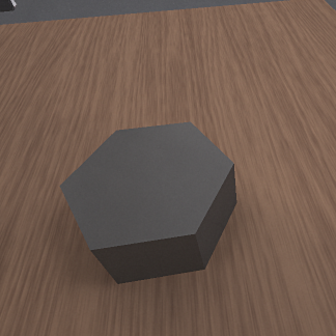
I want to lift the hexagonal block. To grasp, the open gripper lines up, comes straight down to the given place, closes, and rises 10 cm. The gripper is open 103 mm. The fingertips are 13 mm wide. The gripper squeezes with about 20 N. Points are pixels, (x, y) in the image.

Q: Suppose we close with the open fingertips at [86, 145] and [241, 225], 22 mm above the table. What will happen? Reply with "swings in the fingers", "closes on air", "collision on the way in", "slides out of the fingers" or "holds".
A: holds
